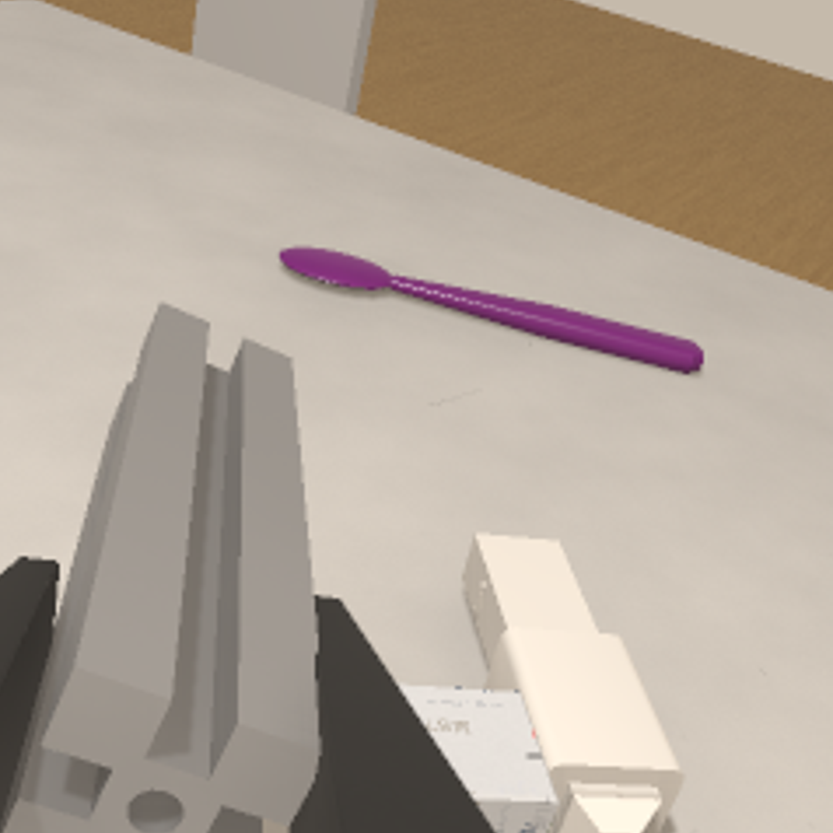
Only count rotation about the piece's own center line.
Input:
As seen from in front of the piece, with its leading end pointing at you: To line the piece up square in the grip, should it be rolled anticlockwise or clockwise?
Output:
Clockwise
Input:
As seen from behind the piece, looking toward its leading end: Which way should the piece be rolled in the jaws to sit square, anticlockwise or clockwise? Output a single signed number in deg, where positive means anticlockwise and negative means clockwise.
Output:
+15
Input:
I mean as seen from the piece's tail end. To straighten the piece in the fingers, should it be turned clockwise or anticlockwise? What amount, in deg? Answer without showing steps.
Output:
Anticlockwise, 15°
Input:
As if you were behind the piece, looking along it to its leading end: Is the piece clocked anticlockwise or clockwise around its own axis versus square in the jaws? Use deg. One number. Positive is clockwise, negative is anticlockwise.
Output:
+15
